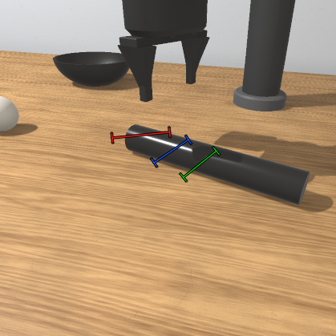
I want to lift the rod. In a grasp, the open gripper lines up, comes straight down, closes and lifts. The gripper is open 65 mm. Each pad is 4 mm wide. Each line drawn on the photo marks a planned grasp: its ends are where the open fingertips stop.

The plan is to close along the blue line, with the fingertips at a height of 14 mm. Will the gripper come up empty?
No.
